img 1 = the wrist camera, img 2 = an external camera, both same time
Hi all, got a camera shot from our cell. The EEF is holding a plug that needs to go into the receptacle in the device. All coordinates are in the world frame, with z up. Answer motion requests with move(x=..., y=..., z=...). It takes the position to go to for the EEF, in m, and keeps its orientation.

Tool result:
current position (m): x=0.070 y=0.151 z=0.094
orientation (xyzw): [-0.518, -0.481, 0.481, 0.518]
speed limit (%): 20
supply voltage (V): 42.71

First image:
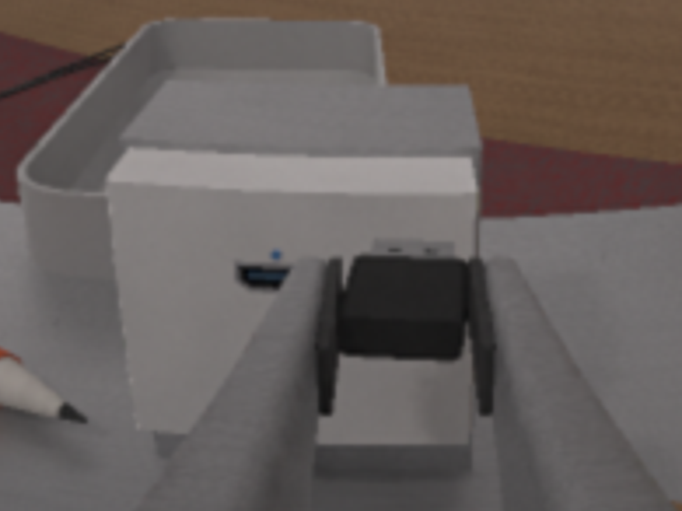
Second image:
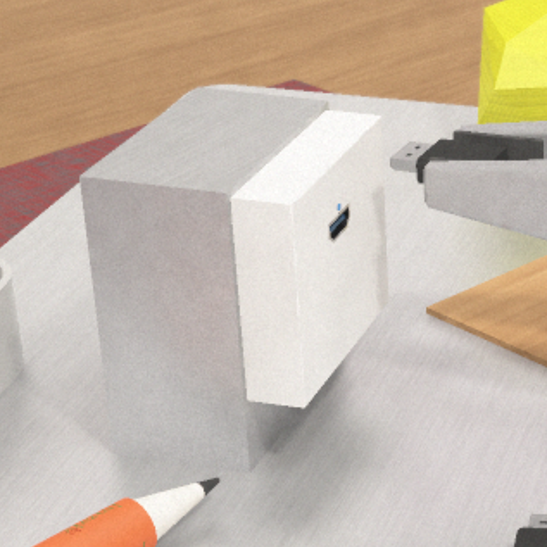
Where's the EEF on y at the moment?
0.151
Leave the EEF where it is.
move(x=0.070, y=0.151, z=0.094)
